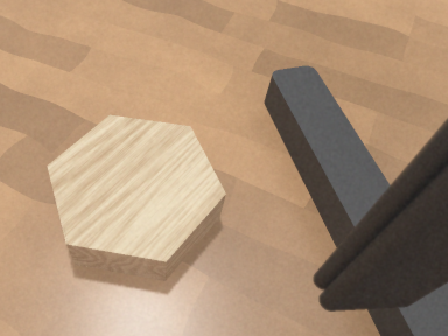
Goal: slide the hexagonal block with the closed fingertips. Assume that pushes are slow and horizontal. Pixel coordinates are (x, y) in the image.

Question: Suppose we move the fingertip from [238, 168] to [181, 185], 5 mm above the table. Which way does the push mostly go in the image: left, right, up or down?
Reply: left

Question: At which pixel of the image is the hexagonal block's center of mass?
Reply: [135, 192]

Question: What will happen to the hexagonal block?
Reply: It slides along with almost no turn.
